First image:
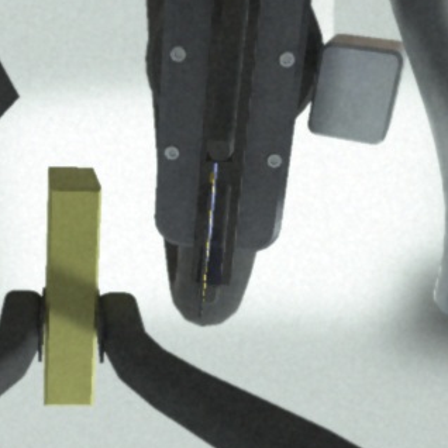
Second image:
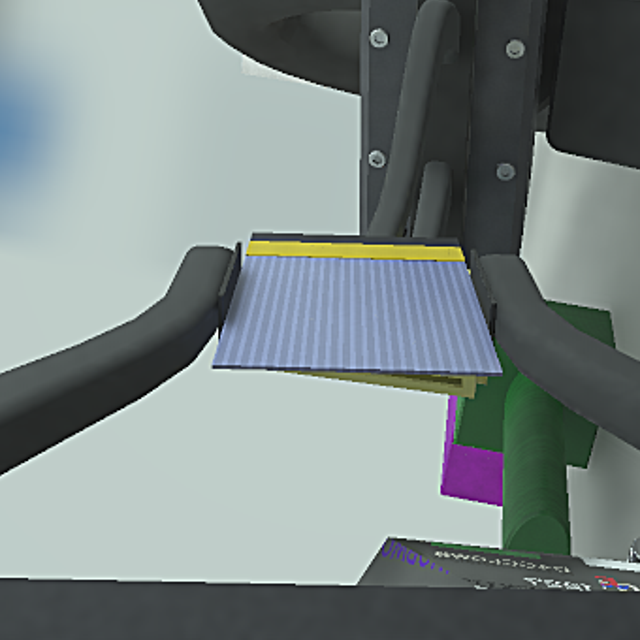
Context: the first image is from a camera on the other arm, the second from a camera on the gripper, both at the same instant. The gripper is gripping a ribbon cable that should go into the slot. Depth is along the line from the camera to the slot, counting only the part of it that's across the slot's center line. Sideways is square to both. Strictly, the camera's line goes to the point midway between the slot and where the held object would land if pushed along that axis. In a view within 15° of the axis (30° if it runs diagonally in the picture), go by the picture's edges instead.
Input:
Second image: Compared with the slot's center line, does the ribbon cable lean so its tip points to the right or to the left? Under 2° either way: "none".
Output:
left
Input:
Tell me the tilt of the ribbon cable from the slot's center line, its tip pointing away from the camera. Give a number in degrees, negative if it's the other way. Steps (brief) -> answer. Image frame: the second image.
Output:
Tip at [355, 237]
30 mm back along its center line: [356, 316]
If it were straight, that would be at [301, 368]
The difference has a component of 59.0 px nearer to the camera
At about 6.67 px/mm, that's 59.0 / 6.67 = 8.8 mm
Its tail end leans asin(8.8 / 30) = 17° that way, so its tip points further from the camera
So: 17
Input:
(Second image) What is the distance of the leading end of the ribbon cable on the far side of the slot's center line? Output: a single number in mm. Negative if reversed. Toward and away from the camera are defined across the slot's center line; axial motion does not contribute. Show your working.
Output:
The second image: tip at [355, 237], slot at [369, 371]
The first image: tip at [204, 256], slot at [66, 256]
Let g be the gap along the axis, d the offset away from the second image's camera, and s the offset to the right in the second image
s ≈ -8.9 mm
In the second image it looks -17.3 mm out along the axis: 0.65 g + 0.76 d + 0.03 s = -17.3
In the first image it looks 28.1 mm across the axis (right is positive): -0.99 d - 0.13 s = 28.1
Solving: g = 5.6 mm, d = -27.2 mm
So: -27.2
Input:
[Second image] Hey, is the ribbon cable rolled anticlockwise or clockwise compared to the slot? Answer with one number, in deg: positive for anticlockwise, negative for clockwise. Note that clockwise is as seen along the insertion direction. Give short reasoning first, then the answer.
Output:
Across its tip, its midline runs from [256, 234] to [453, 240]
Matched to the slot, that would run from [256, 235] to [453, 239]
So it's rolled about 1° clockwise
So: -1
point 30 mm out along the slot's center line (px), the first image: [62, 221]
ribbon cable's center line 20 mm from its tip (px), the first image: [210, 216]
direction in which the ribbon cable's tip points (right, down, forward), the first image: [-0.20, 0.42, -0.88]
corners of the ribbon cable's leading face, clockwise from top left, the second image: [256, 232], [453, 238], [453, 243], [256, 237]
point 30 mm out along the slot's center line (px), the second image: [325, 509]
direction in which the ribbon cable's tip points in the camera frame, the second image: [-0.02, -0.24, 0.97]
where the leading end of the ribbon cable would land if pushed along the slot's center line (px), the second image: [363, 218]
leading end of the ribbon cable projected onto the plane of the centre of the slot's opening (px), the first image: [210, 264]
